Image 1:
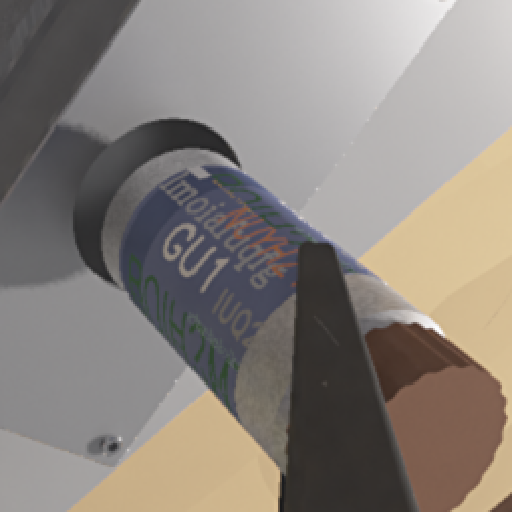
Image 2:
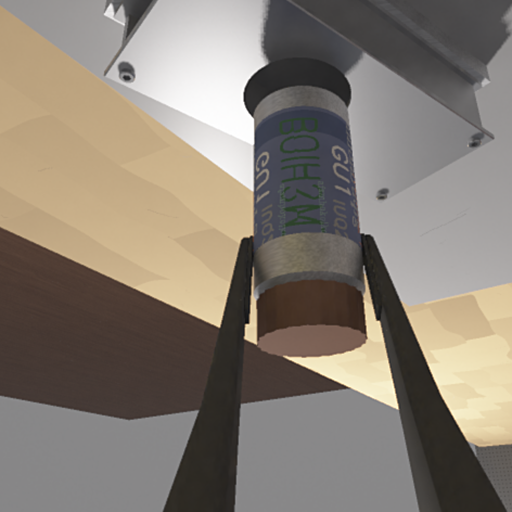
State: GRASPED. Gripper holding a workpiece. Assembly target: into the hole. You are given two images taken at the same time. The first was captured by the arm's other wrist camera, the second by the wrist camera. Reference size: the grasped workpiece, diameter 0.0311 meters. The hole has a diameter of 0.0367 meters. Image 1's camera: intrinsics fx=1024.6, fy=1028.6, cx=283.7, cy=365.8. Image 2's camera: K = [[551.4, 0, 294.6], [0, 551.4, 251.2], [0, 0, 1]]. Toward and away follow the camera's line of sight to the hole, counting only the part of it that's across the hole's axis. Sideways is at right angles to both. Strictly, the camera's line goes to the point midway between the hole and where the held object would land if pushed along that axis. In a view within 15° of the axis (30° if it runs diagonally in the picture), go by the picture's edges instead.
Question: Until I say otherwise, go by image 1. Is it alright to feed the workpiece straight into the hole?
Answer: Yes. It's lined up and straight, so push it straight in.
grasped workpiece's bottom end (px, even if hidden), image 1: [174, 224]
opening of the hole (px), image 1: [162, 209]
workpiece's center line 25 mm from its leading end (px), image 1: [238, 284]
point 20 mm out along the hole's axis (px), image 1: [209, 255]
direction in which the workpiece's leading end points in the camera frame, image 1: [-0.51, -0.51, 0.69]
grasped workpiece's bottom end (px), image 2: [300, 115]
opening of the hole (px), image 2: [297, 98]
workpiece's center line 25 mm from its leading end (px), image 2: [303, 178]
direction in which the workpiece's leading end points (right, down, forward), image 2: [-0.03, -0.90, 0.44]
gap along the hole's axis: 7.9 mm
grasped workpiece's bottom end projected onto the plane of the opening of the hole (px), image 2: [299, 96]
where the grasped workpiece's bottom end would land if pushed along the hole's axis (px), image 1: [156, 206]

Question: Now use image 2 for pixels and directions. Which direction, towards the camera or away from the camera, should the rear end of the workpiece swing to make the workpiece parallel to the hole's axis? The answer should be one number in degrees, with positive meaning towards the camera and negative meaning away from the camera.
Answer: 0
